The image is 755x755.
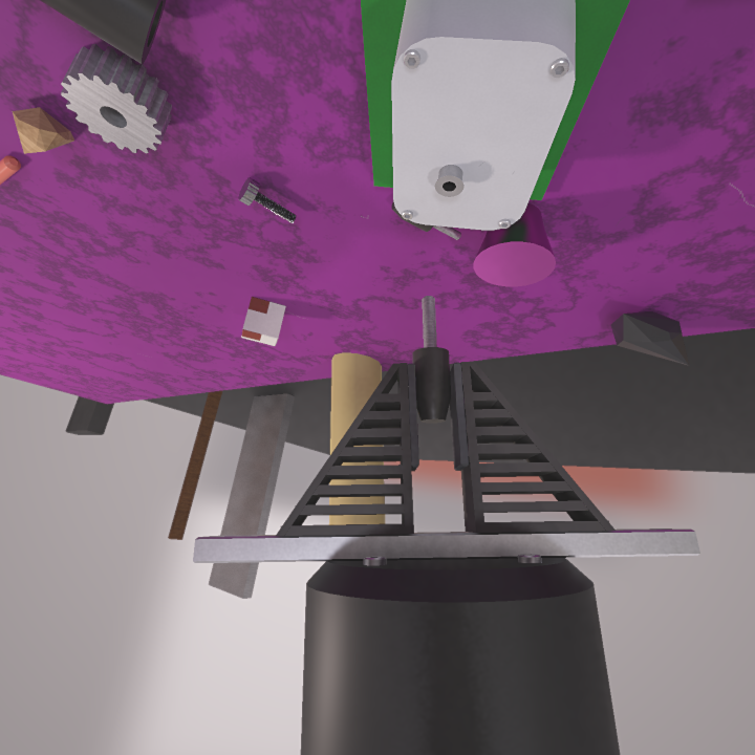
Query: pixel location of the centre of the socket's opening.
[449, 186]
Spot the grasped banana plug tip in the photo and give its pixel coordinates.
[428, 297]
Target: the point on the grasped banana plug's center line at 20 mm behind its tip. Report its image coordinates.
[430, 359]
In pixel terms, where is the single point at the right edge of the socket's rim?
[456, 187]
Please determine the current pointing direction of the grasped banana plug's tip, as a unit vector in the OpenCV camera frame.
[-0.01, -0.97, 0.26]
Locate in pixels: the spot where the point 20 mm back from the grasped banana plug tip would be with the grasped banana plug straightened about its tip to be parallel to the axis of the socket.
[420, 357]
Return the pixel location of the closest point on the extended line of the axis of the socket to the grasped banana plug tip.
[436, 295]
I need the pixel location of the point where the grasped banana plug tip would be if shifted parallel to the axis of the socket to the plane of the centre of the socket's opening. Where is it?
[441, 190]
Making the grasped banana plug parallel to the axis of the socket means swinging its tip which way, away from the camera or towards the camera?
away
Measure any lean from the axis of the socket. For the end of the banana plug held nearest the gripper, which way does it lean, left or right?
right
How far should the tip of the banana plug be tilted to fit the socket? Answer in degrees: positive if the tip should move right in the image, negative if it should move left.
+8°
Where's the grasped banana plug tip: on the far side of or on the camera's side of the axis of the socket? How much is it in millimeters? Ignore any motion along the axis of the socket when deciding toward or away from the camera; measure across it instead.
1.9 mm to the far side
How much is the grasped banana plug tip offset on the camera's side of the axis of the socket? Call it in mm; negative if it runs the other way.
-1.9
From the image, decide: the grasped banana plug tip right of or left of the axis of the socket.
left
